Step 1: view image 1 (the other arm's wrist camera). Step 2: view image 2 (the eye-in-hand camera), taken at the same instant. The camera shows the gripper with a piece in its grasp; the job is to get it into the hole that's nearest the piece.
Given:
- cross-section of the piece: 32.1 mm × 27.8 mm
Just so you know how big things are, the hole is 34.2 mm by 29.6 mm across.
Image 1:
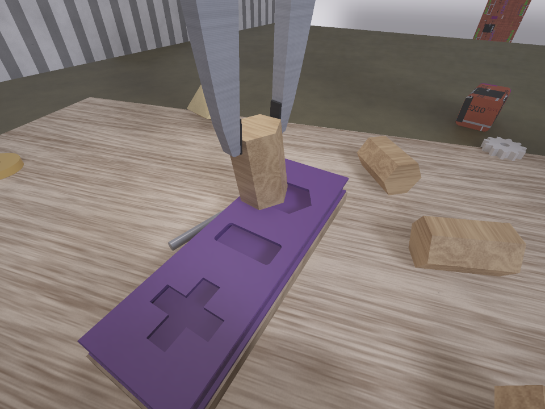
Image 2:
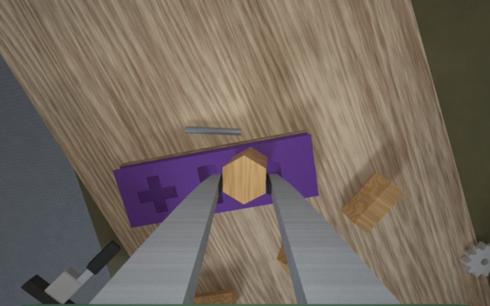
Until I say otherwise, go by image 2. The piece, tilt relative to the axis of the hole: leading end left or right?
right

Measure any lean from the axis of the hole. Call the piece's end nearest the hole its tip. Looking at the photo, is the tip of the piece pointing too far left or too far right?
It's pointing too far right.

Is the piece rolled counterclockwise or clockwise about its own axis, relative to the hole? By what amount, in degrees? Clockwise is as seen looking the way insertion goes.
10.7° clockwise

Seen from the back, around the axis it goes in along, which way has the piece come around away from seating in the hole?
Clockwise

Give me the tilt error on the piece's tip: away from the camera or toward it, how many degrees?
Away from the camera, 5.5°

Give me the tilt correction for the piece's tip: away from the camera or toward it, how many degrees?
Toward the camera, 5.5°

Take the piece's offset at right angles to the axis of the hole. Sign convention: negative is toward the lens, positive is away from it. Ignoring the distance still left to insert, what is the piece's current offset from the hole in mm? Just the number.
-11.8

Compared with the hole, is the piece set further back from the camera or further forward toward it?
Further forward
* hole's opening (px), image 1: (288, 196)
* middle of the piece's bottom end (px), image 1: (264, 193)
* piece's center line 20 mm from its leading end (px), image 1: (260, 168)
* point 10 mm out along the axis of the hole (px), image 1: (288, 184)
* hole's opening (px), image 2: (264, 175)
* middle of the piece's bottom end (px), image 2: (250, 166)
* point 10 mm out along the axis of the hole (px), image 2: (265, 179)
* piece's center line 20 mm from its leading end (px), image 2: (248, 171)
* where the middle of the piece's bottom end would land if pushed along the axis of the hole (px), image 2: (250, 164)
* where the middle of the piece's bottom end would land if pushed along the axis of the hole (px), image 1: (264, 199)
